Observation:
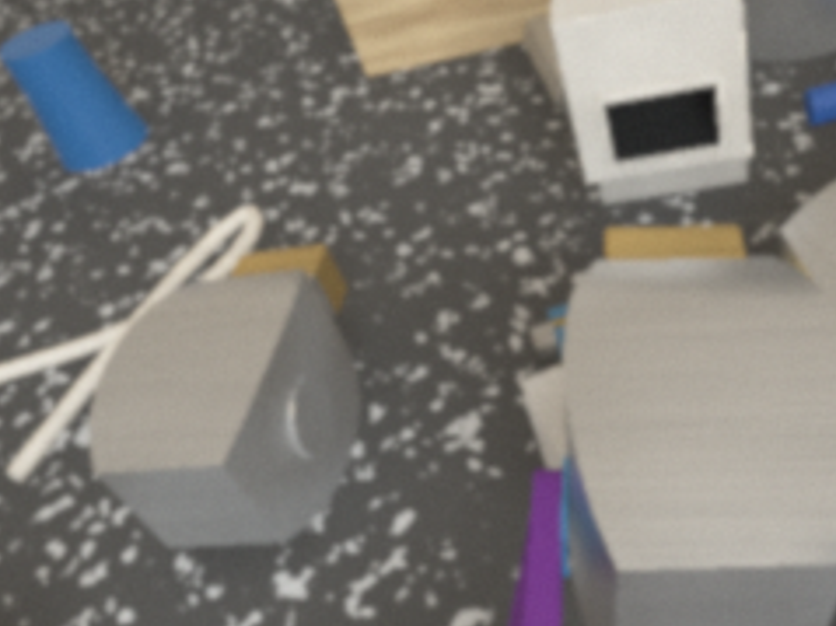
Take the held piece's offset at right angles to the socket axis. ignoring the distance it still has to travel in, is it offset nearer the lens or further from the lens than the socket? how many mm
nearer the lens, 4 mm
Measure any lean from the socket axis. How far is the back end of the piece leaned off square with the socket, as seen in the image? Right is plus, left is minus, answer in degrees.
2°
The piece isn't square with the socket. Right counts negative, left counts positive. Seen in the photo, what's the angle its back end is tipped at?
-2°
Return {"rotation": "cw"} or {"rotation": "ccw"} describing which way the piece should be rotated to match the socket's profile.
{"rotation": "ccw"}
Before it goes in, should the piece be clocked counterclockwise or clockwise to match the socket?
counterclockwise
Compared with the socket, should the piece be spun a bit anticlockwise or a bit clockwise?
anticlockwise
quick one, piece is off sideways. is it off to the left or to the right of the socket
to the left
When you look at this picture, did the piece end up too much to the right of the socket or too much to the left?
left
